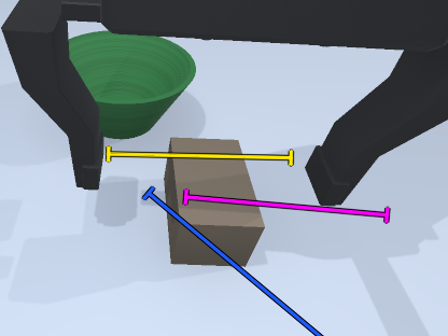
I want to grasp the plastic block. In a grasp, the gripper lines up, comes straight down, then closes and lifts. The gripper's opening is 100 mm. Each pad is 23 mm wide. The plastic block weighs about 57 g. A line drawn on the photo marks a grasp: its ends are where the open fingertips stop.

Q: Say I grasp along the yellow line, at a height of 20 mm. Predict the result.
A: It's held firmly, and lifts cleanly.
